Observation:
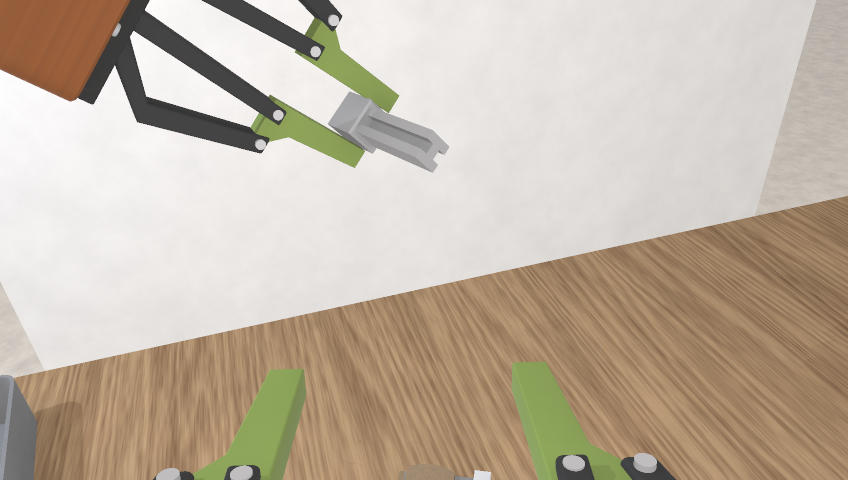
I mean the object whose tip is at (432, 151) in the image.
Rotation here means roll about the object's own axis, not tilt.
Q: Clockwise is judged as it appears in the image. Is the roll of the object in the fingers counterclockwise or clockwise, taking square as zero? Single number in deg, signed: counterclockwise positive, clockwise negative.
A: -8

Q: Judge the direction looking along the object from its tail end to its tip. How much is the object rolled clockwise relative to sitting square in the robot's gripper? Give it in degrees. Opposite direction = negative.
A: -8

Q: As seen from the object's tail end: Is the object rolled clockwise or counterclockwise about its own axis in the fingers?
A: Counterclockwise
